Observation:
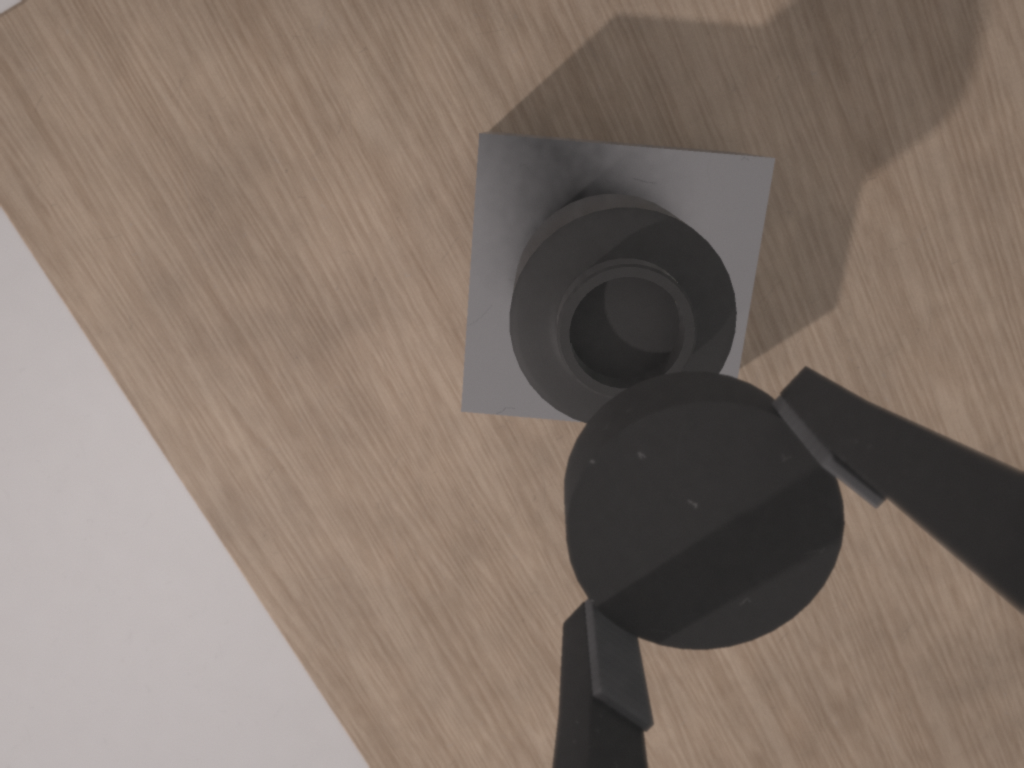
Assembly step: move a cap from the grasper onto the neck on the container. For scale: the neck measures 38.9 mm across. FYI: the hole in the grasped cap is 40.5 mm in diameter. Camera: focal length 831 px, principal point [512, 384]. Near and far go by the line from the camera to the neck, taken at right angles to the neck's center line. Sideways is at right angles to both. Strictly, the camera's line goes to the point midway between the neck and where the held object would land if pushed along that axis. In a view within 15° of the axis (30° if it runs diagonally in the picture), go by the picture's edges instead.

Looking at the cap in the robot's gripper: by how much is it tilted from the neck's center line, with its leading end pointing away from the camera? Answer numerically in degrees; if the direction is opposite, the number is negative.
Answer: 0
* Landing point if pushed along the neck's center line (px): [633, 354]
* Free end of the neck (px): [626, 333]
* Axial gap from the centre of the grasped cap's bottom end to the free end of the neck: 89.2 mm
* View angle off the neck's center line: 15 degrees
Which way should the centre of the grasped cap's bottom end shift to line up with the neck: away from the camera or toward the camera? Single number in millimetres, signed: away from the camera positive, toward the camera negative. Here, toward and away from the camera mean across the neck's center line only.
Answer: -6.1
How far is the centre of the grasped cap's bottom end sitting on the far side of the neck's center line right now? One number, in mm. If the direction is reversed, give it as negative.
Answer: 6.1
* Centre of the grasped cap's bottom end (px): [687, 488]
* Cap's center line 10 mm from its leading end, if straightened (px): [697, 514]
